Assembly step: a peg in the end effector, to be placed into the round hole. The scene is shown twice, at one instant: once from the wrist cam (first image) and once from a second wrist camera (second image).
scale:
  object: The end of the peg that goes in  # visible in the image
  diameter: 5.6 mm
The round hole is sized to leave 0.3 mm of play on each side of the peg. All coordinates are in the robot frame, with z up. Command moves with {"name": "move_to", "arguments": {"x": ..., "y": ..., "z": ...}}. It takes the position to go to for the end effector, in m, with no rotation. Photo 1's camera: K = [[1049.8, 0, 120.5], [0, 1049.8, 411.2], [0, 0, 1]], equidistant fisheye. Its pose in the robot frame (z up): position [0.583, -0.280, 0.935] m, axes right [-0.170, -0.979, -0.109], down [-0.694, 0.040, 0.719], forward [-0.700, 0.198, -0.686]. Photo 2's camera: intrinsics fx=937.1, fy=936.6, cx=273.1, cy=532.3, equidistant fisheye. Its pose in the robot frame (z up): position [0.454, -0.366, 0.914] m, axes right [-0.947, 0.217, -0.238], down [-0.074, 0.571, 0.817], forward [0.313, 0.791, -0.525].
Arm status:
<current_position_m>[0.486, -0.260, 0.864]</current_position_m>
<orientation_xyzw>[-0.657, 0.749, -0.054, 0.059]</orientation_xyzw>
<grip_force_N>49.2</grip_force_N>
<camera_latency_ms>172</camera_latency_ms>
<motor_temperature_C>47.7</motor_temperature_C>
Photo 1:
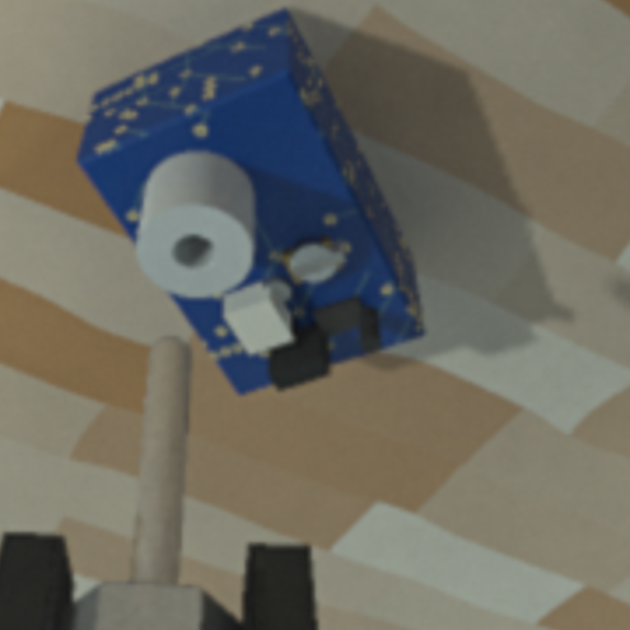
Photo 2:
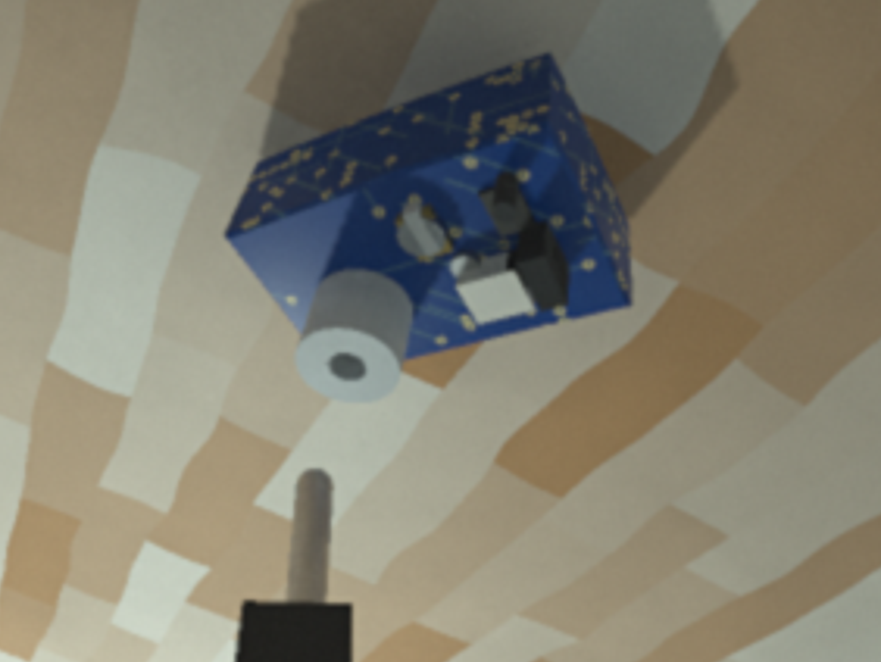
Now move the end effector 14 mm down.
{"name": "move_to", "arguments": {"x": 0.486, "y": -0.260, "z": 0.850}}
